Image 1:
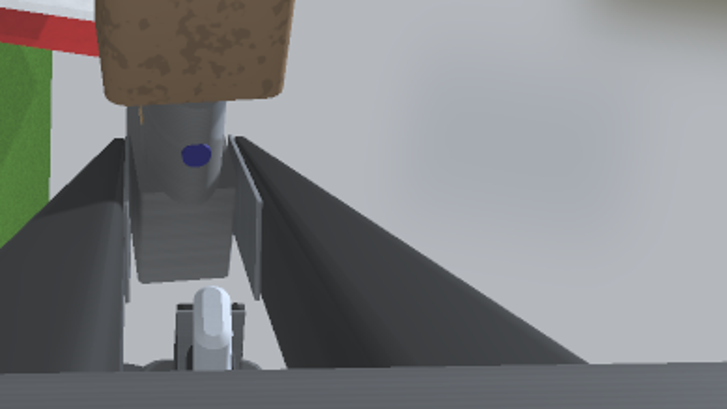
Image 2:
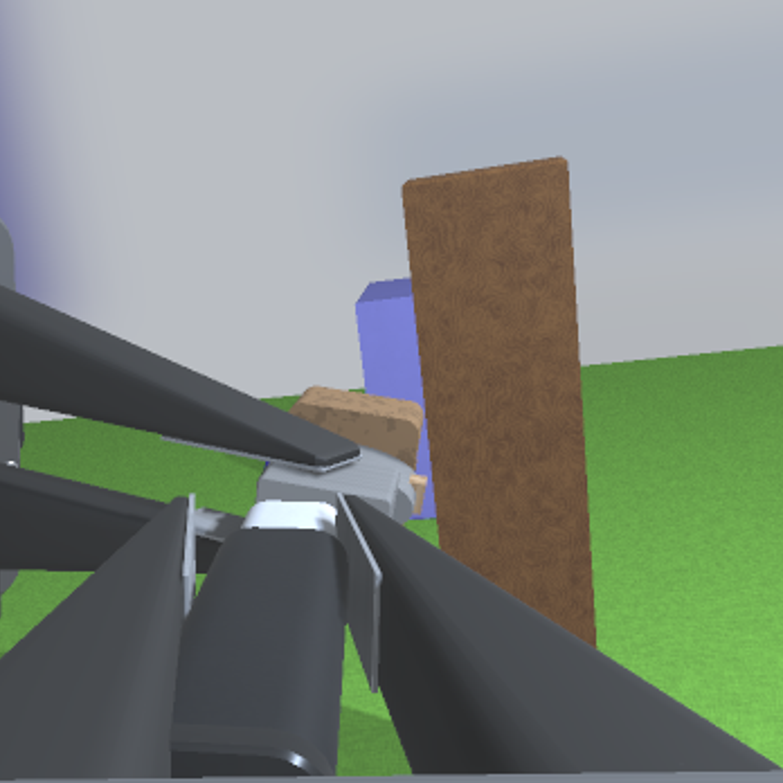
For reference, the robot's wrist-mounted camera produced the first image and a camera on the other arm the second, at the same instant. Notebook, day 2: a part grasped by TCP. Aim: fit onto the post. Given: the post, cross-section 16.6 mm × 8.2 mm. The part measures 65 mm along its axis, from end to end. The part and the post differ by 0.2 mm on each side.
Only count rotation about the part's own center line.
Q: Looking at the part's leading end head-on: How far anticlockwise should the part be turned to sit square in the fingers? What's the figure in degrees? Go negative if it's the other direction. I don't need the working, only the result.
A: 6
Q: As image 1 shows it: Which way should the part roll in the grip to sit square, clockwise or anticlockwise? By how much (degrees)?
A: clockwise, 6 deg
